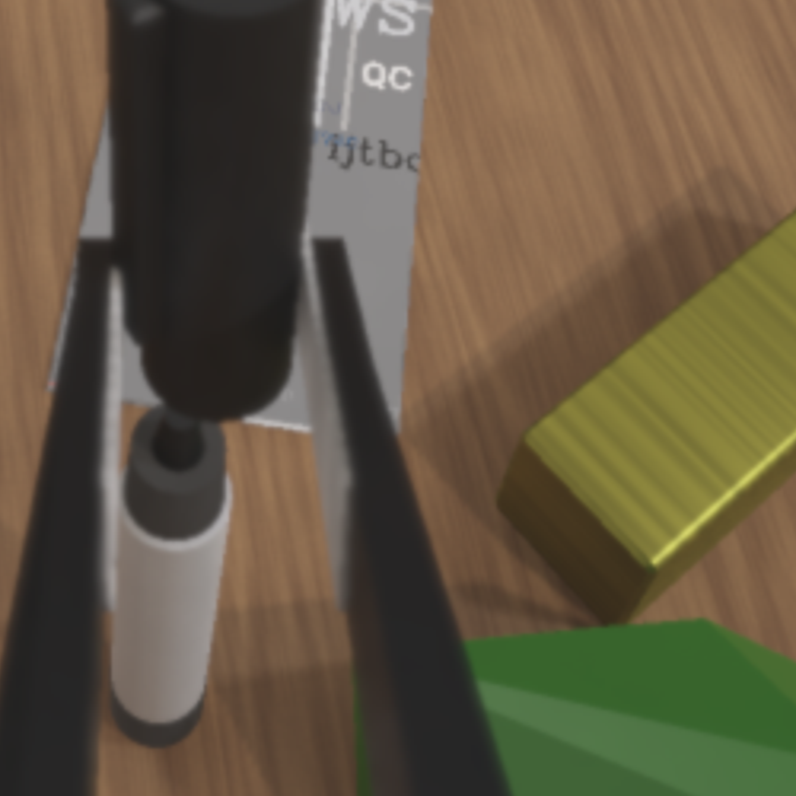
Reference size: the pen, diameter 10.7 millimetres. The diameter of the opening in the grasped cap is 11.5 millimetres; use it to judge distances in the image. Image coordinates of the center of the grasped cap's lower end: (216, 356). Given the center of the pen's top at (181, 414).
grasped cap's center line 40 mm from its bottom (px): (228, 53)
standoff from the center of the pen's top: 16 mm
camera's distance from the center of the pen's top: 18.6 cm
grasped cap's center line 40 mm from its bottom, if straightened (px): (245, 101)
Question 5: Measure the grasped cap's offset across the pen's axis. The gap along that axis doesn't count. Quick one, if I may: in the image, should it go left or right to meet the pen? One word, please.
left
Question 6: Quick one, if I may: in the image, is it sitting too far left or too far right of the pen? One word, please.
right
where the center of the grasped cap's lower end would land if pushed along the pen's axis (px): (207, 436)
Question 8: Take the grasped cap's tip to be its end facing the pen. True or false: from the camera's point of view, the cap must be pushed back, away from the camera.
True
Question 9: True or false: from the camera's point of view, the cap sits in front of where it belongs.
True
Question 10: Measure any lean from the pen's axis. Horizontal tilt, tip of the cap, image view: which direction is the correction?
Left
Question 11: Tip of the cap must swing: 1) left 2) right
1
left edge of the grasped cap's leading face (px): (140, 349)
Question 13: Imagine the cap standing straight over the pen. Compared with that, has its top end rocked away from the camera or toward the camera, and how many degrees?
Away from the camera, 6.3 degrees.
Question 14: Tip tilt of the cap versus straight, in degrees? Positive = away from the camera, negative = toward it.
-6.3°
